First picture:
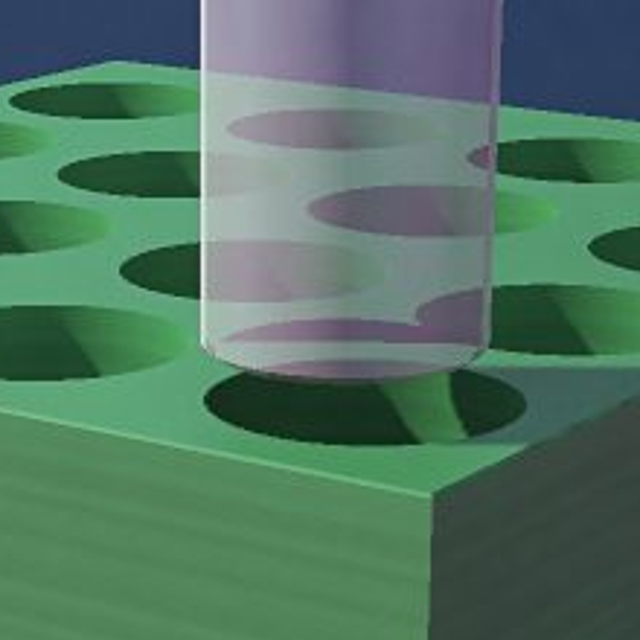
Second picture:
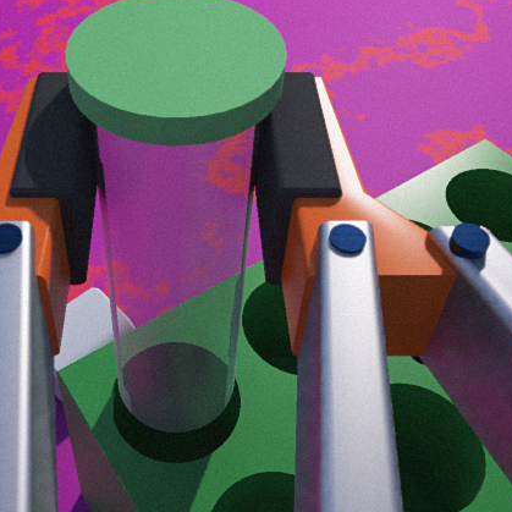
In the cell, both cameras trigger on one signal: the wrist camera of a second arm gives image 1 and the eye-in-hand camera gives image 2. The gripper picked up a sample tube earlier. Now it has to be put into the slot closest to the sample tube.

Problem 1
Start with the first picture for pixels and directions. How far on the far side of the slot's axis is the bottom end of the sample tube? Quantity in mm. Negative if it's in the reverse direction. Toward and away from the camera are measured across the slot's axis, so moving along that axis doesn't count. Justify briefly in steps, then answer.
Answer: The first picture: leading end at (344, 350), slot at (365, 400)
The second picture: leading end at (176, 378), slot at (175, 398)
Let g be the gap along the axis, d the offset away from the first picture's camera, and s the offset to the right in the first picture
s ≈ -2.1 mm
In the first picture it looks 4.7 mm out along the axis: 0.96 g + 0.27 d = 4.7
In the second picture it looks 0.1 mm across the axis (right is positive): 0.91 d - 0.42 s = 0.1
Solving: g = 5.1 mm, d = -0.9 mm
So: -0.9
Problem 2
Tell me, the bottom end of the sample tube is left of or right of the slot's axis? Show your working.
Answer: Leading end at (344, 350), slot at (365, 400)
Gap along the axis ≈ 5.1 mm
Pushed straight in, it lands at (343, 402)
Its miss has a component of 21.7 px left
Scale that way ≈ 10.45 px/mm
Offset = 21.7 / 10.45 = 2.1 mm
So: Left
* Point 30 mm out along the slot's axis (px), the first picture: (372, 82)
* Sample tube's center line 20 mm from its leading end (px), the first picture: (348, 138)
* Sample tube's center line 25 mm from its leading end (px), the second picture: (176, 316)
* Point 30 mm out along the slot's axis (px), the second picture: (175, 325)
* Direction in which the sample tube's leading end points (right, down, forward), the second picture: [0.00, 0.75, 0.67]
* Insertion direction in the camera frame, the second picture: [0.00, 0.75, 0.67]
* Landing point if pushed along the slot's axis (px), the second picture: (176, 389)
